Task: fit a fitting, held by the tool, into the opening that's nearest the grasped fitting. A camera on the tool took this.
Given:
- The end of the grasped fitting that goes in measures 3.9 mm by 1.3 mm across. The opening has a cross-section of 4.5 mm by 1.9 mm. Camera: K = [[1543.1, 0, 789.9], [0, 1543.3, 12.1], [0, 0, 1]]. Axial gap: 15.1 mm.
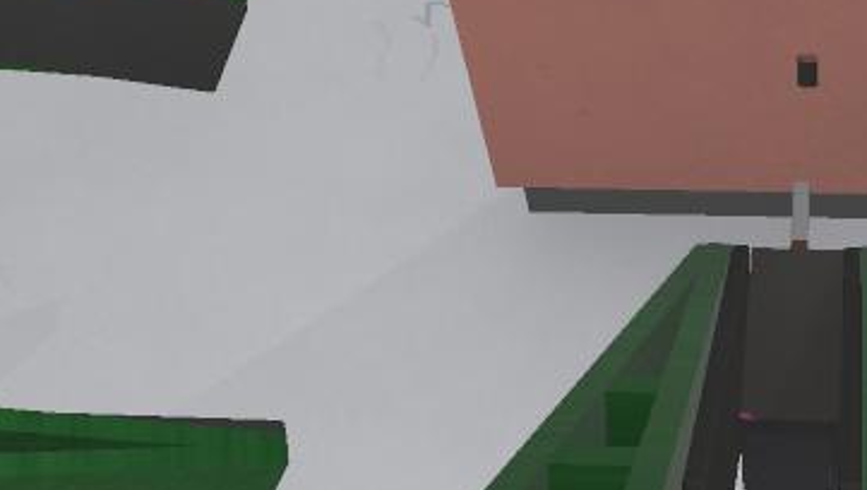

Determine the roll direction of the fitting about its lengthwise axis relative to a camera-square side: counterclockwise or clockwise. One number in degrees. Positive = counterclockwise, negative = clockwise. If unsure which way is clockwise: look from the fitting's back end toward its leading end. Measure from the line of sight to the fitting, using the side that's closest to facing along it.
1
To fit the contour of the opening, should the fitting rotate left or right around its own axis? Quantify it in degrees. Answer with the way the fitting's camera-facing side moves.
1° left
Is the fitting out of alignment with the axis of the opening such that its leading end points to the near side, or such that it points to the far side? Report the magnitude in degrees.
0°
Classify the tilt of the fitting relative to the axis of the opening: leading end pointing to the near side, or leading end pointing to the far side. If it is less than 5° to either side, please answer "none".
none
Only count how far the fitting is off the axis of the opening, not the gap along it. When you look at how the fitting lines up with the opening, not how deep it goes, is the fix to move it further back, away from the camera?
Yes
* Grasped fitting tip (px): (801, 195)
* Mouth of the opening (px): (807, 71)
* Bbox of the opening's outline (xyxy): [796, 54, 817, 87]
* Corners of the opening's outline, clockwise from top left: (796, 54), (817, 54), (817, 87), (797, 87)
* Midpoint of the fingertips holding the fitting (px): (796, 318)
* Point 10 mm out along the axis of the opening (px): (803, 156)
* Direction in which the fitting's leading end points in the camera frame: [0.04, -0.72, 0.70]
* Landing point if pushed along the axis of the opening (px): (807, 62)
